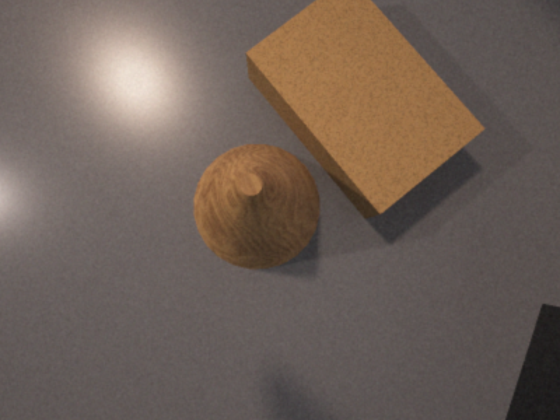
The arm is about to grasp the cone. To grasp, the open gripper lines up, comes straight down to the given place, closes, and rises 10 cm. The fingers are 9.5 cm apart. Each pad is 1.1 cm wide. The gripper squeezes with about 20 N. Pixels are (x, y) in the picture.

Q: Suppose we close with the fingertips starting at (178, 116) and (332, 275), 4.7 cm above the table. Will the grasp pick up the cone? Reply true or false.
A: true
